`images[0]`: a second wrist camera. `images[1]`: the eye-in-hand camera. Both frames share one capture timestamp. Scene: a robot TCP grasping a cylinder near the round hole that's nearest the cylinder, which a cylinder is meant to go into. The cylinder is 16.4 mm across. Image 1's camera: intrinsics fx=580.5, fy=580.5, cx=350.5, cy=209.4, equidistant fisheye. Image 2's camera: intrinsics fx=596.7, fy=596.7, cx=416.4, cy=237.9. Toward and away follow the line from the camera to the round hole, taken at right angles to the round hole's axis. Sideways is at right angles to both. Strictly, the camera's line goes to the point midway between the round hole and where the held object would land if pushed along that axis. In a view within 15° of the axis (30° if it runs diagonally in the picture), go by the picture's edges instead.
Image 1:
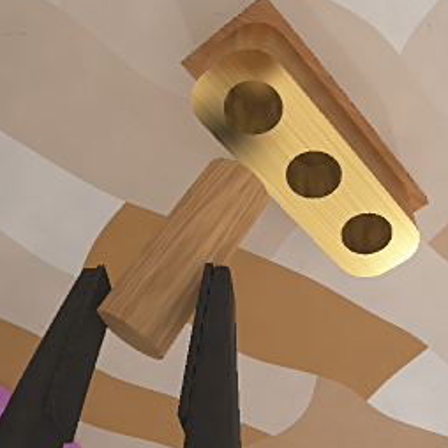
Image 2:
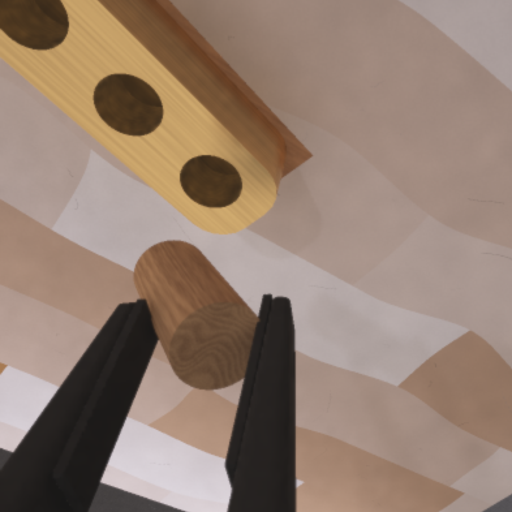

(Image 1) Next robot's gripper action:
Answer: Swing the cylinder's tail end 22.8° right and 24.1° closer to the camera, pivoting on its tip. Then slide it straight in.

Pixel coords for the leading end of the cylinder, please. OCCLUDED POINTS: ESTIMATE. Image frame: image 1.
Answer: [237, 184]

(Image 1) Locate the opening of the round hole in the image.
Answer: [253, 108]

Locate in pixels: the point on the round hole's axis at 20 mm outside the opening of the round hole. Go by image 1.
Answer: [247, 139]

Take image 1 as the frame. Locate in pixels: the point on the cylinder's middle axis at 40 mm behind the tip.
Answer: [137, 323]

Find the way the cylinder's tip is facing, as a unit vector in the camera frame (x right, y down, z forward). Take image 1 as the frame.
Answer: [0.42, -0.71, 0.56]

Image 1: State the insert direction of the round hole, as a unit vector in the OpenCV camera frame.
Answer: [-0.06, -0.57, 0.82]

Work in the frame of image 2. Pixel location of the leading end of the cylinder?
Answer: [172, 274]

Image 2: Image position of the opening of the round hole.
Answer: [211, 182]

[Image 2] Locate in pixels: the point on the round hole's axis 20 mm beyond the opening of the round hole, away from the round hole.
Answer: [194, 219]

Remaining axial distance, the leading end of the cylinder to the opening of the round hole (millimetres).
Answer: 42.7 mm

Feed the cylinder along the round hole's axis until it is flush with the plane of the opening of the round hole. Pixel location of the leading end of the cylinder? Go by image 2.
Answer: [211, 183]

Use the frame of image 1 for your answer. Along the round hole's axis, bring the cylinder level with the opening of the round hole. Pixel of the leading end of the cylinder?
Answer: [252, 106]
